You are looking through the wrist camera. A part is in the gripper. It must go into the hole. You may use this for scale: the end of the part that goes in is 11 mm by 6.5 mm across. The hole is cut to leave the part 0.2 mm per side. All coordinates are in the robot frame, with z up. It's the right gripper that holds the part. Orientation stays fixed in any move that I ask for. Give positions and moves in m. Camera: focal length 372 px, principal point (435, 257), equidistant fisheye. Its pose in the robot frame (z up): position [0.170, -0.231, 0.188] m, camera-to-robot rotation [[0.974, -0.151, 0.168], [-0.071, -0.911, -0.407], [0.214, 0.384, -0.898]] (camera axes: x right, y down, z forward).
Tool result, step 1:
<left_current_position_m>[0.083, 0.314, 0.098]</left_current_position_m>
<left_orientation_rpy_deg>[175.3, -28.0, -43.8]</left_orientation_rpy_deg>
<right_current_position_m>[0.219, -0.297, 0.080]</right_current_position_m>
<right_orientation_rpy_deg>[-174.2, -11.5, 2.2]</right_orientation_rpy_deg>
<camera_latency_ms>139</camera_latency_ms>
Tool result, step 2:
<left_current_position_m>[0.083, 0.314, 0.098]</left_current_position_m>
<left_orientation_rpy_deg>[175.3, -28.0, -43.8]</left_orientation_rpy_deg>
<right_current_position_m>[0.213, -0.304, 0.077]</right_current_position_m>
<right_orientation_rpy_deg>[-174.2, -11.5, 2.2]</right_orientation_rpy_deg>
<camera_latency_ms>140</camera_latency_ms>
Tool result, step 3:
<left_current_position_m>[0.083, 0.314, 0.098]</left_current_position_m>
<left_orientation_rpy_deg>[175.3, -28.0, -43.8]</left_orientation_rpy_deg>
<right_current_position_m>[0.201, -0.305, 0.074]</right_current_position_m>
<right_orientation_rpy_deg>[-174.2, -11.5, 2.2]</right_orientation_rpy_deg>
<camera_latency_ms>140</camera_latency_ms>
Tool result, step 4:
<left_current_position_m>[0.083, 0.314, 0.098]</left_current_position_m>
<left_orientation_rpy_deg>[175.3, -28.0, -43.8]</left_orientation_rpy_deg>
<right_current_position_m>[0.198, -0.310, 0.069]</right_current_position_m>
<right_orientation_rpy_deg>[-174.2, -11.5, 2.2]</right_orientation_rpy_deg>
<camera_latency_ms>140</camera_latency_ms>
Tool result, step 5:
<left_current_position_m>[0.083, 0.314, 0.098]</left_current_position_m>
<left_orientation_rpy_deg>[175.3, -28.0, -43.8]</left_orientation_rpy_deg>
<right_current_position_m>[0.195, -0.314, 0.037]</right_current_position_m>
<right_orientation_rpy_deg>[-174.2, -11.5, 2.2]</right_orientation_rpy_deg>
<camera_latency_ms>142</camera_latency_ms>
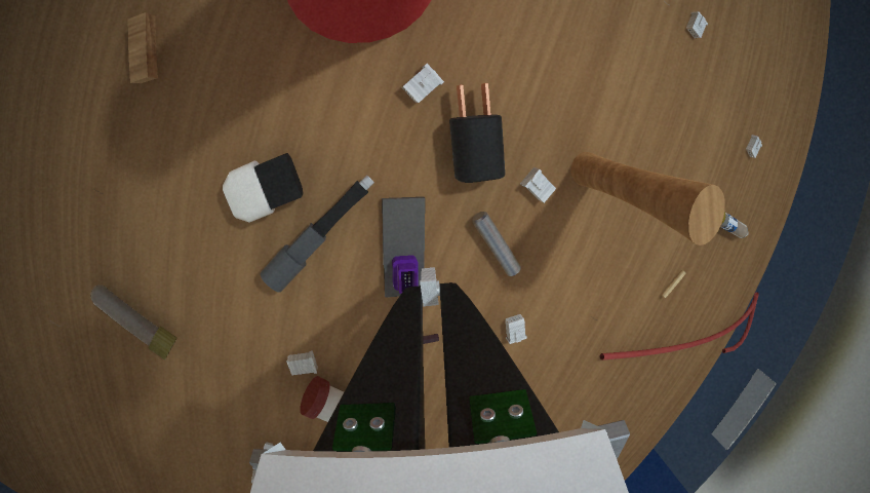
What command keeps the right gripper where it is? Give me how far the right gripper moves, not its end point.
[0.000, 0.000, 0.000]

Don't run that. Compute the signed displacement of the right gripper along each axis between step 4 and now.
[-0.003, -0.004, -0.032]
